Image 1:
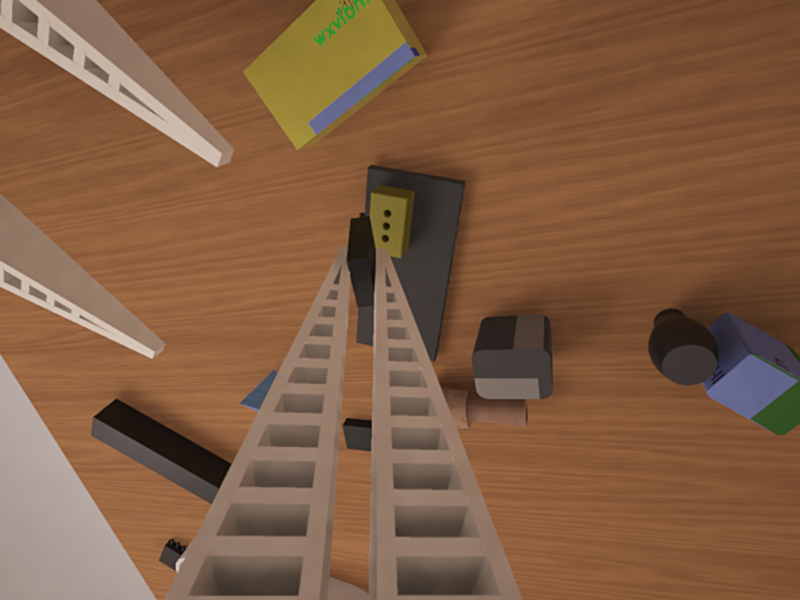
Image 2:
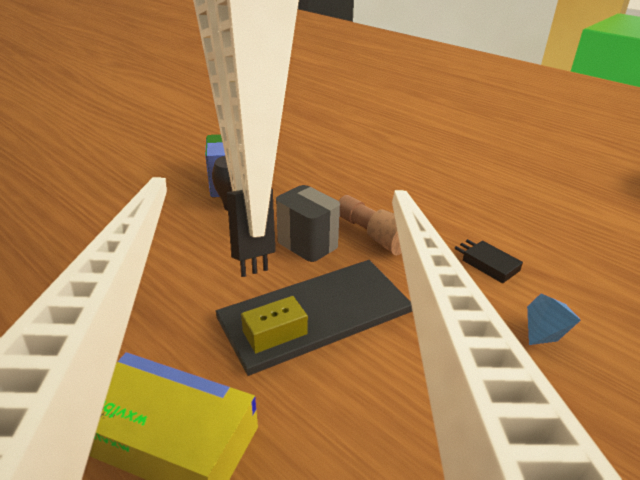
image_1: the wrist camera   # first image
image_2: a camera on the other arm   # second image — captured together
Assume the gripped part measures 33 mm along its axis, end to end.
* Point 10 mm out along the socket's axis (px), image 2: (273, 296)
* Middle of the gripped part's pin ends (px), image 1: (365, 228)
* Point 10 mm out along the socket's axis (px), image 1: (378, 234)
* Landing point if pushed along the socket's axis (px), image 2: (258, 320)
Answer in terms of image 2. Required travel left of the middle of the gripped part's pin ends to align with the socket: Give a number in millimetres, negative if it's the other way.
-7
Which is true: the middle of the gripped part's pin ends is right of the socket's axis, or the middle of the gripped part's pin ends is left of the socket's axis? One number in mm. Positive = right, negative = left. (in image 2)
-7
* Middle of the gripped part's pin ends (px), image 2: (254, 273)
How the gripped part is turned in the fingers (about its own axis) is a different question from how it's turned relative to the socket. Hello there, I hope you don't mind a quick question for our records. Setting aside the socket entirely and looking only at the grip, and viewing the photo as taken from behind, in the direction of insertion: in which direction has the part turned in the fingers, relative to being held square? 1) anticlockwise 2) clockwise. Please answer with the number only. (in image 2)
1
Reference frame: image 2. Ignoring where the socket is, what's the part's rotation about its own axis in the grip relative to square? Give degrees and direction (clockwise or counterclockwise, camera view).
12° counterclockwise
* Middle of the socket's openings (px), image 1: (386, 226)
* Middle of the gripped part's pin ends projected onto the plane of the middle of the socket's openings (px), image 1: (387, 207)
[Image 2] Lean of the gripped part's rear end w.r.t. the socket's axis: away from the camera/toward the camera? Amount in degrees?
20° away
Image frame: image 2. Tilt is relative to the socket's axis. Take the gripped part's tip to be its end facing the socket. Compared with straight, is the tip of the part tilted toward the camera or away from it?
The tip is tilted 20° toward the camera.
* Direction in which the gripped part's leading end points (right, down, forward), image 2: [0.02, 0.96, 0.27]
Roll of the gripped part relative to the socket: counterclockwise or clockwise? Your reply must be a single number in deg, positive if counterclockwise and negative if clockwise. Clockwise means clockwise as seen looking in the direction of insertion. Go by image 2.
12
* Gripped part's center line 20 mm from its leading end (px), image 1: (363, 260)
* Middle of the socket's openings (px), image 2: (274, 313)
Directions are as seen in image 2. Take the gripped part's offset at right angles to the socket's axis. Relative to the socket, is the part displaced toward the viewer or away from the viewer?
Toward the viewer
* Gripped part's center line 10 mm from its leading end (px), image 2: (253, 248)
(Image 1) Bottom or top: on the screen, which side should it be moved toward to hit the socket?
bottom
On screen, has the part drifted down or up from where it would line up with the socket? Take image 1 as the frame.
Up
